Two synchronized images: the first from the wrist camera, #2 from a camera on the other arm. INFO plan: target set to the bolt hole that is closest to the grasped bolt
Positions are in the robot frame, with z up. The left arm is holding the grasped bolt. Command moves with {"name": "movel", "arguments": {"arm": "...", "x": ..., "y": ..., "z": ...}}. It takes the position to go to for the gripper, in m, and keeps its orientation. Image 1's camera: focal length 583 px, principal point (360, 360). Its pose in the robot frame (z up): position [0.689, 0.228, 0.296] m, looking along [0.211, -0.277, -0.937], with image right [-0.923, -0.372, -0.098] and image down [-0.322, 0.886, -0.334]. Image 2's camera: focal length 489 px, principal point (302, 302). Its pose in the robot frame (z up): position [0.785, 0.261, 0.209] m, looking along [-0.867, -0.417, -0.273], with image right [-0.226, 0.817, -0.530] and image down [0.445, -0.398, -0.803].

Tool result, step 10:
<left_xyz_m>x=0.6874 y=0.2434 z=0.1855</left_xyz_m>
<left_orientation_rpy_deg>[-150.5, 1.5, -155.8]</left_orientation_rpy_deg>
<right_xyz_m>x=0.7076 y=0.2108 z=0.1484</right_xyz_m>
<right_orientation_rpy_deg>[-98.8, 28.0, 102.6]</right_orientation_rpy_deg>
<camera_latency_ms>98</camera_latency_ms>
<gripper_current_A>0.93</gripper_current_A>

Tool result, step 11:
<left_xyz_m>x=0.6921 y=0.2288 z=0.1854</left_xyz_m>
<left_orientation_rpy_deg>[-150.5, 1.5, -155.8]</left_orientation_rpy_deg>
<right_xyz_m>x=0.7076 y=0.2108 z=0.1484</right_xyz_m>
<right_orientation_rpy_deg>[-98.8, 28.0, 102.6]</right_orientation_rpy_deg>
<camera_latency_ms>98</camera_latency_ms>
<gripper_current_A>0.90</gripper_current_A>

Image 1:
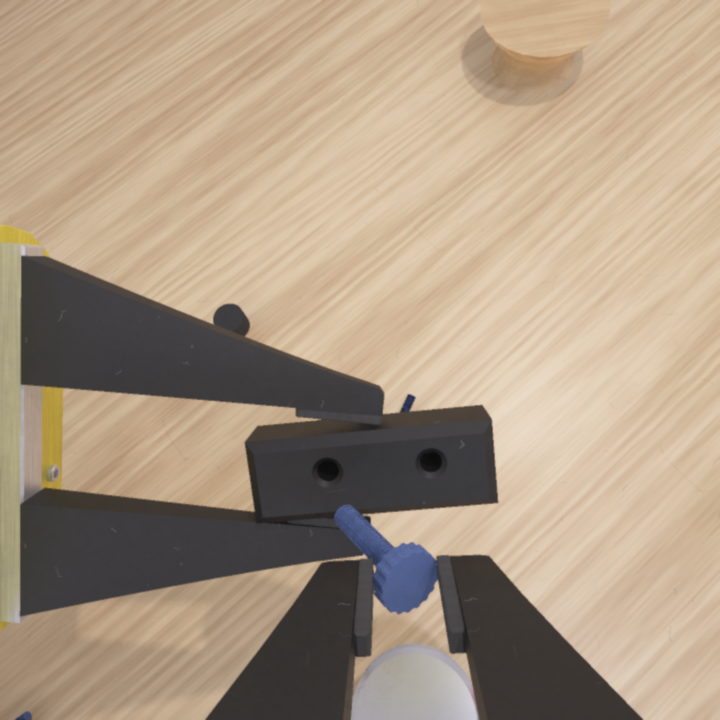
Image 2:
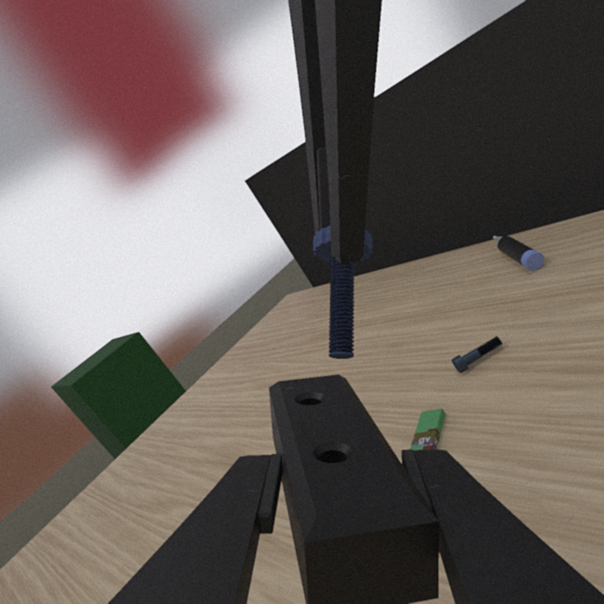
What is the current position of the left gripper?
x=0.6921 y=0.2288 z=0.1854
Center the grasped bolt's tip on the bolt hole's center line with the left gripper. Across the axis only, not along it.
{"name": "movel", "arguments": {"arm": "left", "x": 0.6977, "y": 0.2282, "z": 0.1871}}
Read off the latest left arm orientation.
[-150.5, 1.5, -155.8]
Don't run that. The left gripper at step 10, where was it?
x=0.6874 y=0.2434 z=0.1855
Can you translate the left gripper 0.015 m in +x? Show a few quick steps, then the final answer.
Now at x=0.6921 y=0.2288 z=0.1854
Move by x=0.0150 y=0.0000 z=0.0000
x: 0.6921 + 0.0150 = 0.7071
y: 0.2288 + 0.0000 = 0.2288
z: 0.1854 + 0.0000 = 0.1854
Answer: {"name": "movel", "arguments": {"arm": "left", "x": 0.7071, "y": 0.2288, "z": 0.1854}}
